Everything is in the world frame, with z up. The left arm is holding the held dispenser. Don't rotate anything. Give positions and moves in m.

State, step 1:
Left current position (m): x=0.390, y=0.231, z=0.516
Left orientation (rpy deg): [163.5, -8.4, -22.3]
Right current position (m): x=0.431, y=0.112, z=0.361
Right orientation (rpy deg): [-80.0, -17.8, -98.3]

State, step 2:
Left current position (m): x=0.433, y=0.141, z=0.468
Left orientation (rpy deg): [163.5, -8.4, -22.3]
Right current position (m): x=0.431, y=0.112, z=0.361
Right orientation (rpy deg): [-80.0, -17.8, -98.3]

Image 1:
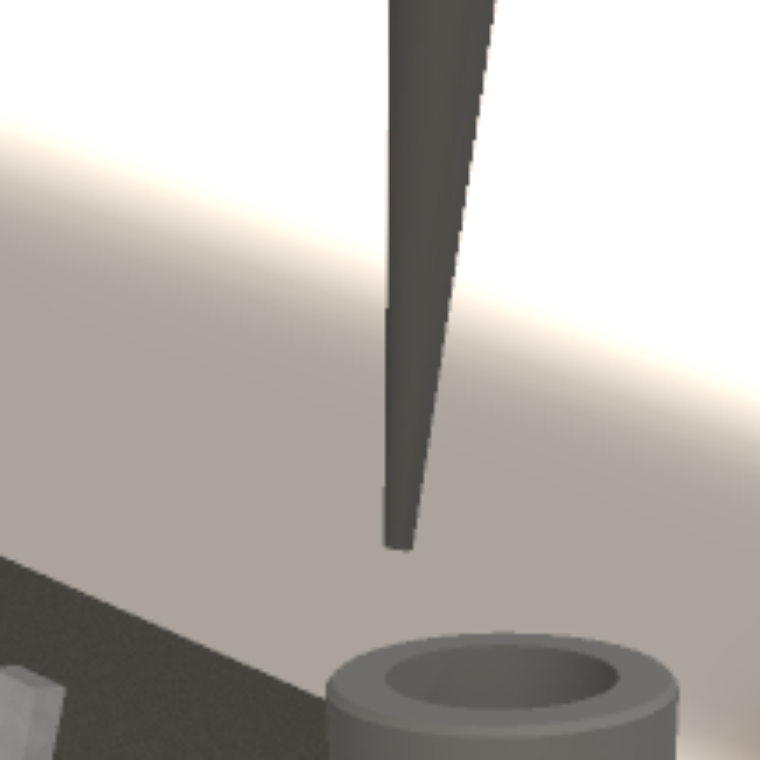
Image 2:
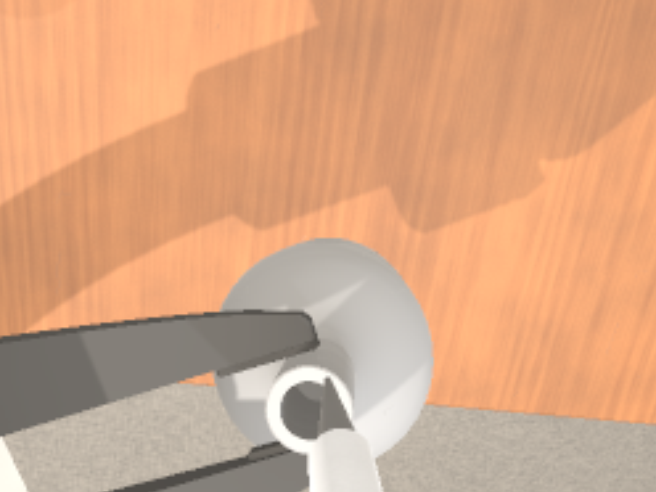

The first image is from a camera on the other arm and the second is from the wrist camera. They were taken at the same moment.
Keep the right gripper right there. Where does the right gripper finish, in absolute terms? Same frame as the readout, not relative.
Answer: x=0.431, y=0.112, z=0.361
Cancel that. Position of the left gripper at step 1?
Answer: x=0.390, y=0.231, z=0.516
